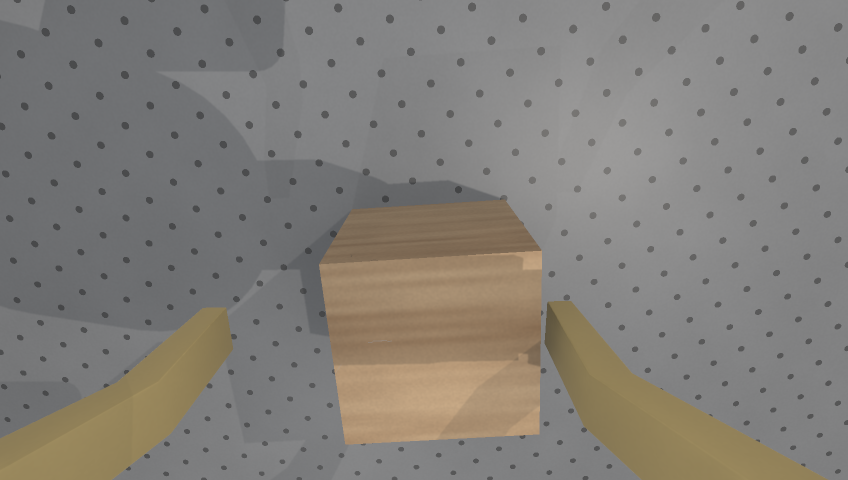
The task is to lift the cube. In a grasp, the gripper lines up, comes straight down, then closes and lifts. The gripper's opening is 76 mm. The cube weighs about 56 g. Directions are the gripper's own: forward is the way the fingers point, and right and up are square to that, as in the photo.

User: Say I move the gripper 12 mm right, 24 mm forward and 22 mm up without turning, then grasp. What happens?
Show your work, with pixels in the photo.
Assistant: Open fingertips: [297, 211] and [573, 206]
Their height above the table: 10 mm
Way in: clear.
The fingers overlap it by 36 mm from their tips.
Width at the pads: 44 mm
Once gripped, the pads press on it head-on.
Weight: about 56 g
Center of mass: [434, 308], 22 mm horizontally from the middle of where it's gripped
The pads can hold that.
Answer: It's held firmly, and lifts cleanly.

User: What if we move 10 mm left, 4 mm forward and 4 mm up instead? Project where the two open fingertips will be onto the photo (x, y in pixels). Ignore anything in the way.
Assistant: [194, 308] and [502, 302]

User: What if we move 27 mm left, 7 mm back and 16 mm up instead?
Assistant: [80, 282] and [431, 275]
